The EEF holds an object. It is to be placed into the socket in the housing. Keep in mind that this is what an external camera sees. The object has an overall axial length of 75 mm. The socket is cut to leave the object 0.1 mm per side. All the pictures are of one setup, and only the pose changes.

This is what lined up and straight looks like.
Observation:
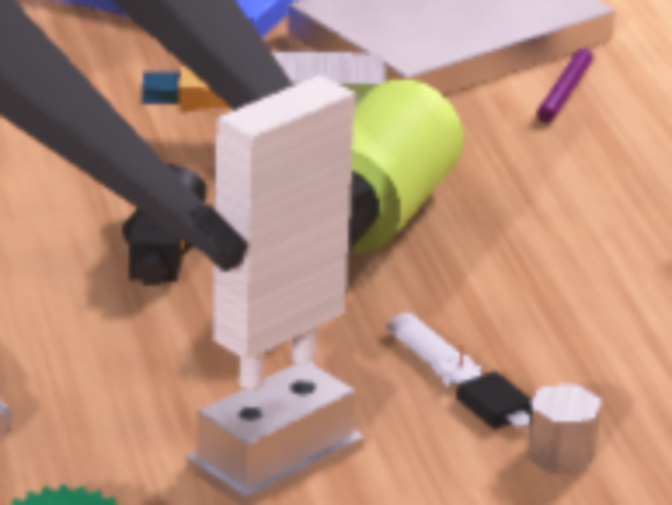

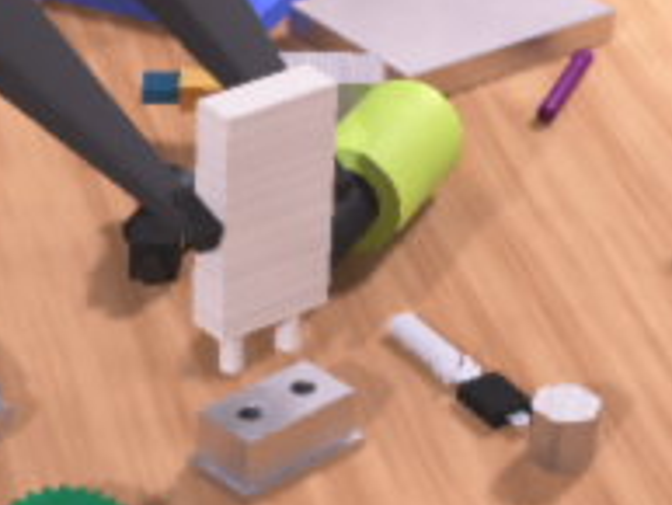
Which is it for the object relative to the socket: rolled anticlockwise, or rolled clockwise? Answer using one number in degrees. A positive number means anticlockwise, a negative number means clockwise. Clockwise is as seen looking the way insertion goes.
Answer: -5
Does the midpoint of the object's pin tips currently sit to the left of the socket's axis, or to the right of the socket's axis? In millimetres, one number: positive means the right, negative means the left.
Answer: -4.8
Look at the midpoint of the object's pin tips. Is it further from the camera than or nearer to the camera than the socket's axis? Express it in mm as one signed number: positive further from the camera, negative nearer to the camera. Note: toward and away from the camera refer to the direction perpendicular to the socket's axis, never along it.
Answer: 6.5
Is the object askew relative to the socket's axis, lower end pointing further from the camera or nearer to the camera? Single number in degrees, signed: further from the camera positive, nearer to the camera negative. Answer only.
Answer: -1
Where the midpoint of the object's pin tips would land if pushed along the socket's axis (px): [258, 385]
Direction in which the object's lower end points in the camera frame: [0.04, 0.83, 0.56]

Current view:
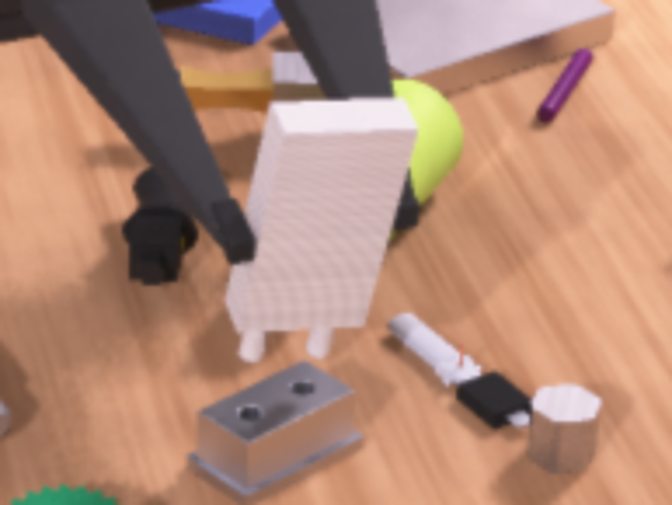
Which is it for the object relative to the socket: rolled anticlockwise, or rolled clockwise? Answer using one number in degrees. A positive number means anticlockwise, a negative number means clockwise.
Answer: -26
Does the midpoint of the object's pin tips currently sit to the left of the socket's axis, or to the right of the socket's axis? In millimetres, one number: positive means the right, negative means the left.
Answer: 1.4
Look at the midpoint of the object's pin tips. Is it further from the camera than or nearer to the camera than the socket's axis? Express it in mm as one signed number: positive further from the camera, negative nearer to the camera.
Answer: 4.1
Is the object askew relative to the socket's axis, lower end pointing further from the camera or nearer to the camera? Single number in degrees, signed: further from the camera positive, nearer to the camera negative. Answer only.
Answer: 8
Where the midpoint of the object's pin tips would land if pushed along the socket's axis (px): [282, 390]
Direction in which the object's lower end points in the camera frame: [-0.10, 0.71, 0.70]

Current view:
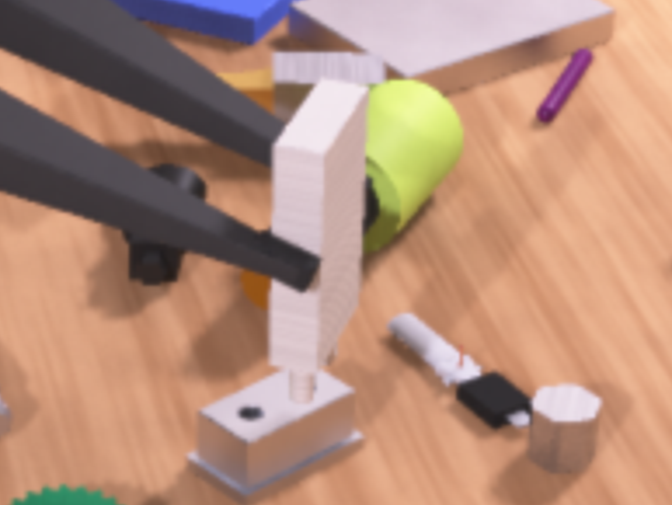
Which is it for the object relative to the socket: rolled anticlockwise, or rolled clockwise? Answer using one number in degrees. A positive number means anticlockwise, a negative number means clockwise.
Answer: 28
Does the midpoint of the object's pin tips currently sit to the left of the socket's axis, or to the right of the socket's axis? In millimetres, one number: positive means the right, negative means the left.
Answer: 8.8
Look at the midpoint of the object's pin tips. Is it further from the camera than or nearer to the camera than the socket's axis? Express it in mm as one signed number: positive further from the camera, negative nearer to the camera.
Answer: -5.5
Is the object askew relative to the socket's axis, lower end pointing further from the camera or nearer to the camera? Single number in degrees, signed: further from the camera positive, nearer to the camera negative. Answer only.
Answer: 2
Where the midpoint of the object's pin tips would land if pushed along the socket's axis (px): [311, 413]
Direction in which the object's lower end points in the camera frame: [0.05, 0.80, 0.60]

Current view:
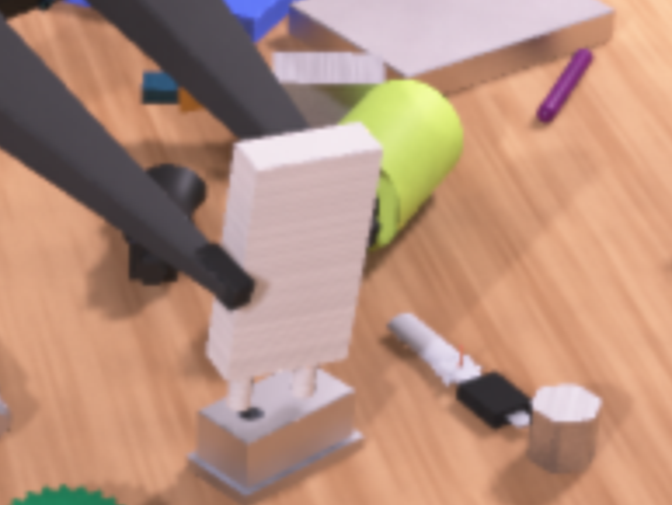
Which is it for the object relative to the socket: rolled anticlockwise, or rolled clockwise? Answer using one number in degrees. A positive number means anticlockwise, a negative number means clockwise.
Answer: -16
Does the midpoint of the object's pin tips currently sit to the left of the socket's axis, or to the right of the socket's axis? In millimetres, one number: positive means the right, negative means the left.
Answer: -1.7
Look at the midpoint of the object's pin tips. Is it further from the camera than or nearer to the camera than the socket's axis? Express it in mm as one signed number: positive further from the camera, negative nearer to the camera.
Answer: -5.4
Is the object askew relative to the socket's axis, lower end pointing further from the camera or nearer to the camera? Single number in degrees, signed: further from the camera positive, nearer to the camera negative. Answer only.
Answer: 3
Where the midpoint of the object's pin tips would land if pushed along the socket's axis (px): [269, 411]
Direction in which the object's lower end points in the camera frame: [-0.05, 0.78, 0.63]

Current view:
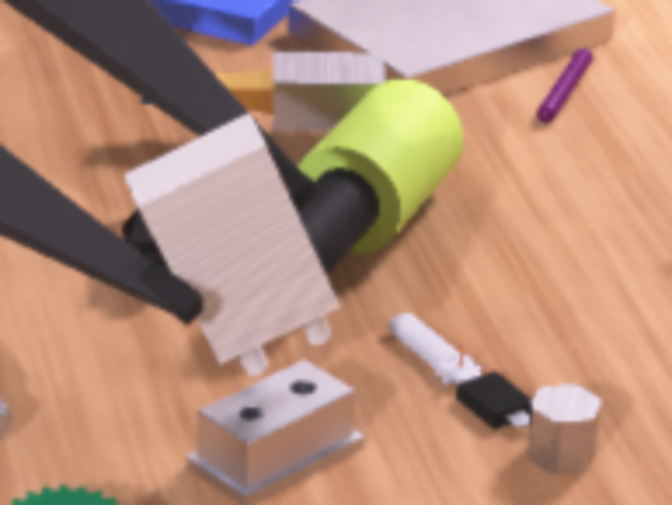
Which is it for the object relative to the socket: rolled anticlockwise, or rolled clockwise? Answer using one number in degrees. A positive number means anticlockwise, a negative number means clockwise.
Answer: -26
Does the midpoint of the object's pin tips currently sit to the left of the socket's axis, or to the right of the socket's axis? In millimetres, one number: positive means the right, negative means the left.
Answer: 2.6
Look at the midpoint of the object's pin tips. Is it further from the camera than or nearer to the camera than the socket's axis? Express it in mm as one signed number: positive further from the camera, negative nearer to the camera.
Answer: 11.2
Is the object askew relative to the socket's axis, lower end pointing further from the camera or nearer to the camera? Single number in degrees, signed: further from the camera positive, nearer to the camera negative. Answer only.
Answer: 18
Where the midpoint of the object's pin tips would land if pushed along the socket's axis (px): [287, 375]
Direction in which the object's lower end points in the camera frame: [0.39, 0.58, 0.72]

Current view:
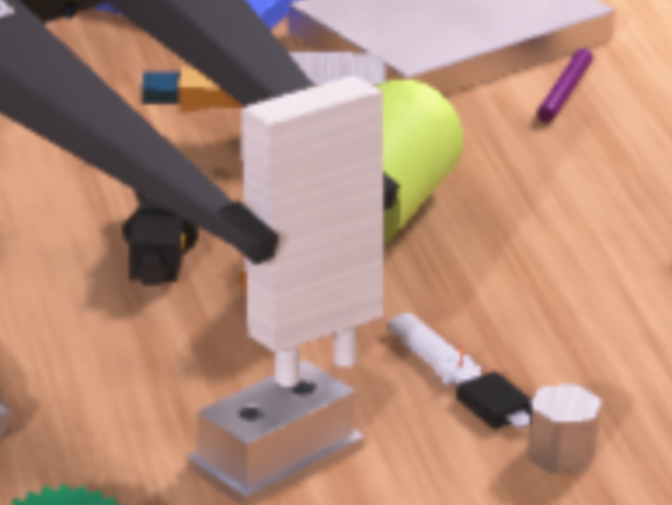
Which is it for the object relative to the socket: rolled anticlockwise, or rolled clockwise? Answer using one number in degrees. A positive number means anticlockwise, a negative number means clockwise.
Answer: -9
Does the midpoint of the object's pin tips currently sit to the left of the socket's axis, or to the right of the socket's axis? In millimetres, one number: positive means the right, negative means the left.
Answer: 9.8
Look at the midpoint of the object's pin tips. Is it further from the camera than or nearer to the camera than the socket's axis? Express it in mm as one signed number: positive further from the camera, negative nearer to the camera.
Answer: 11.8
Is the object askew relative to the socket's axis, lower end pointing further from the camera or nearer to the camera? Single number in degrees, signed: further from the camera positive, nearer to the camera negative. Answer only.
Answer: -5
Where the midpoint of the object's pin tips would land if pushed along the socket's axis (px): [316, 375]
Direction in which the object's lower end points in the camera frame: [0.08, 0.87, 0.49]

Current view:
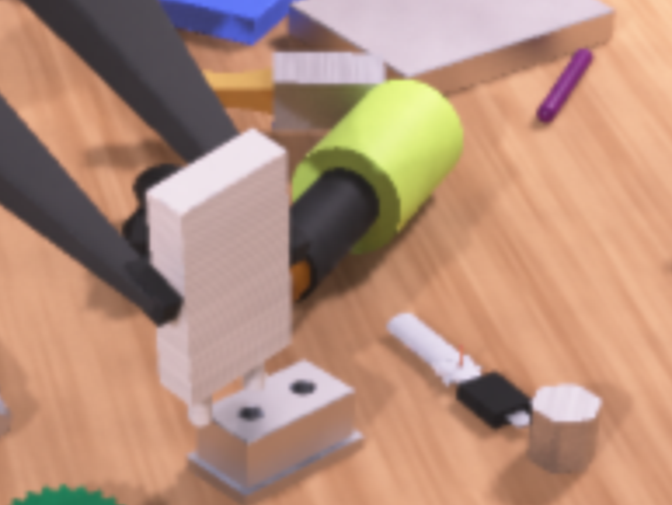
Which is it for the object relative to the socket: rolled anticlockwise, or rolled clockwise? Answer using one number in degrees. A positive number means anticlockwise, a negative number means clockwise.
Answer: 0
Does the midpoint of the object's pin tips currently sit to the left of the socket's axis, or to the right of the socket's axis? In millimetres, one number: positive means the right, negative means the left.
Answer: -12.3
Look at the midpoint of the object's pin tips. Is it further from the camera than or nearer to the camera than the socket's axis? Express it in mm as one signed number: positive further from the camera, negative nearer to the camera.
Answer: -4.5
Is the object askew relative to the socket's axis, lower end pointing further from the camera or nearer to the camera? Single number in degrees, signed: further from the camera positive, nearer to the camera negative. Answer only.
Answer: 10
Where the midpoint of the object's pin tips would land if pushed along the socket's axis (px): [227, 408]
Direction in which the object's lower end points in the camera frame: [0.11, 0.71, 0.70]
